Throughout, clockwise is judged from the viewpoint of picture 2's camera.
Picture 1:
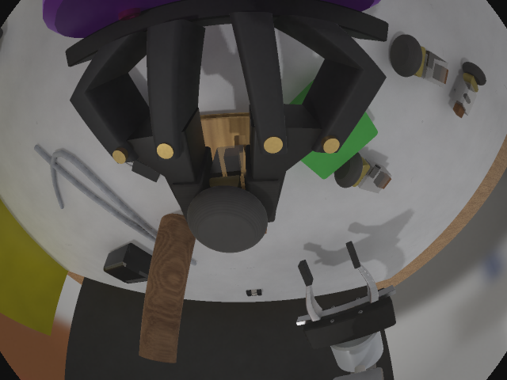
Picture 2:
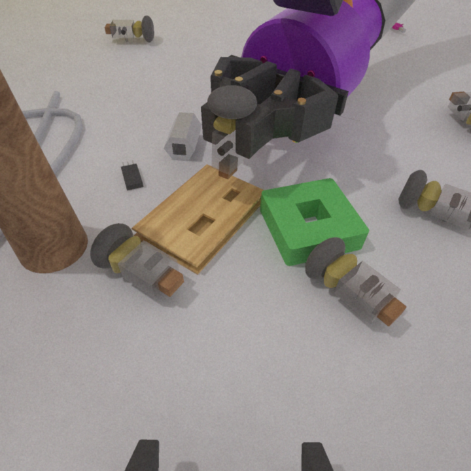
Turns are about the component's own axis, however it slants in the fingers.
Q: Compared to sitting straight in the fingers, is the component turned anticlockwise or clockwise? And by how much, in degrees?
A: anticlockwise, 4.2°
